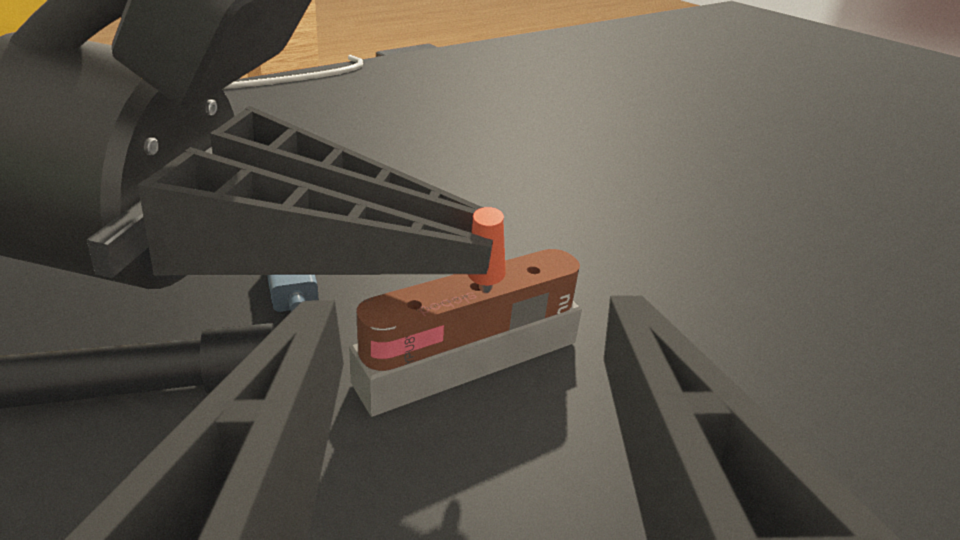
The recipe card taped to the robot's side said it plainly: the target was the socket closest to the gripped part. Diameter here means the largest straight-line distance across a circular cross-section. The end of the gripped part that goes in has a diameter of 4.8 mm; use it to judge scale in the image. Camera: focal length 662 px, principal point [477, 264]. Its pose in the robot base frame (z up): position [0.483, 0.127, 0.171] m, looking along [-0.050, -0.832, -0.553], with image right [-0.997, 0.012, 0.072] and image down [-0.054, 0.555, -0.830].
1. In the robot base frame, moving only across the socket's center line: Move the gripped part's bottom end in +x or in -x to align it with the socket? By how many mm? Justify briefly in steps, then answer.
Move right ≈ -3.1 mm, along [-1.00, 0.07, 0.00]
Move away from the camera ≈ 5.8 mm, along [-0.07, -1.00, 0.00]
x: -3.1 × -1.0 + 5.8 × -0.07 = 2.7 mm
So: +x, 2.7 mm
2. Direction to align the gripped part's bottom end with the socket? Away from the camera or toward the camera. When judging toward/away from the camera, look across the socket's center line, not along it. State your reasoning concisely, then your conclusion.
Tip at [485, 290], socket at [476, 286]
Gap along the axis ≈ 2.8 mm
Pushed straight in, it lands at [485, 297]
Its miss has a component of 9.9 px toward the camera
Scale that way ≈ 1.7 px/mm
Offset = 9.9 / 1.7 = 5.8 mm
So: away
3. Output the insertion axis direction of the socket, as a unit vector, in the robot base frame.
[0.00, 0.00, -1.00]
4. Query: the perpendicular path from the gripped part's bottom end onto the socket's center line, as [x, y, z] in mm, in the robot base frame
[2.7, -6.0, 0.0]
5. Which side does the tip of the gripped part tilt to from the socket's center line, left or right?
right
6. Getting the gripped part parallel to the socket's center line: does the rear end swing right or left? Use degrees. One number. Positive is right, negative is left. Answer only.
3
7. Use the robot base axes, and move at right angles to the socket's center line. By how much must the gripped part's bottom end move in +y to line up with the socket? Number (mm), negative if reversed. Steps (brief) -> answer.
Move right ≈ -3.1 mm, along [-1.00, 0.07, 0.00]
Move away from the camera ≈ 5.8 mm, along [-0.07, -1.00, 0.00]
y: -3.1 × 0.07 + 5.8 × -1.0 = -6.0 mm
So: -6.0
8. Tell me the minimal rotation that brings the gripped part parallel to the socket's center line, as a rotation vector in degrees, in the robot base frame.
[8, -3, 0]
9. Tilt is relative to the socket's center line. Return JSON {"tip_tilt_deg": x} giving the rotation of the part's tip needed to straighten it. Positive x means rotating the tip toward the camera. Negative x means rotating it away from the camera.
{"tip_tilt_deg": 8}
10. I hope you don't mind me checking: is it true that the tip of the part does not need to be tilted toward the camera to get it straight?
No
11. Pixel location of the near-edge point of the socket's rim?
[476, 291]
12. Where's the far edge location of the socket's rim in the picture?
[477, 282]
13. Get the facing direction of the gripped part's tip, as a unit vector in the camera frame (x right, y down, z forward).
[-0.02, 0.75, 0.66]
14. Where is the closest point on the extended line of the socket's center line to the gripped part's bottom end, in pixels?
[477, 280]
